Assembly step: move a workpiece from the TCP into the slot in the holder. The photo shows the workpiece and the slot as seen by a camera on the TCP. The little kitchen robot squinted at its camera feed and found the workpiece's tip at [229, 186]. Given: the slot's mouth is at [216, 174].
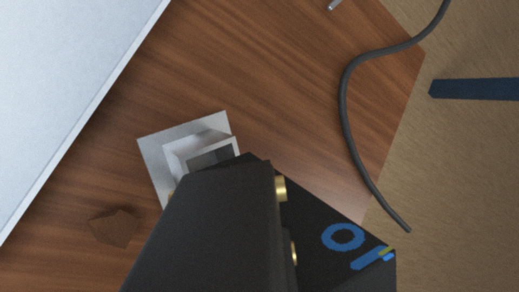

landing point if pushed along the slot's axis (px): [208, 172]

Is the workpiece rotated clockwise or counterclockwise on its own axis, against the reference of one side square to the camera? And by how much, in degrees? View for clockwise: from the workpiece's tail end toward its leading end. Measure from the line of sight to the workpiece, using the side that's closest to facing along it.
24.1° clockwise
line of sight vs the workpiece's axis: 30.7°

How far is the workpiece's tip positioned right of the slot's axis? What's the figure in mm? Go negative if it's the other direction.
-3.9

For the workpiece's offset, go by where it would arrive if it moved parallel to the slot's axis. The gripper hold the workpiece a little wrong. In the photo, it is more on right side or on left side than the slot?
Left side
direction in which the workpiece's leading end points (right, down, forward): [-0.44, -0.26, 0.86]
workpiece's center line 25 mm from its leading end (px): [253, 213]
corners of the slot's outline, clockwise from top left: [185, 160], [231, 142], [243, 185], [200, 206]
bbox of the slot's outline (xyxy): [185, 142, 243, 206]

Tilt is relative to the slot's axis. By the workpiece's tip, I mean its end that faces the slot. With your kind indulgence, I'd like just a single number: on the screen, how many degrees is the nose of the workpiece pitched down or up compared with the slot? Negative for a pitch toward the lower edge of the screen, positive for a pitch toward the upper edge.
+4.6°

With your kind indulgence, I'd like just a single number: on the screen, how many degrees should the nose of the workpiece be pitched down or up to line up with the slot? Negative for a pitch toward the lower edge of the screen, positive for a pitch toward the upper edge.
-4.6°

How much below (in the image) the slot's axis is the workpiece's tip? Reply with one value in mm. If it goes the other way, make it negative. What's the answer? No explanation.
-1.6

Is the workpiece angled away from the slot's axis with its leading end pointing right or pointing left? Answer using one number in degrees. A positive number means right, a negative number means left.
5.0

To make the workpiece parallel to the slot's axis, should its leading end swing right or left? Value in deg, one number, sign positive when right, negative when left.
-5.0
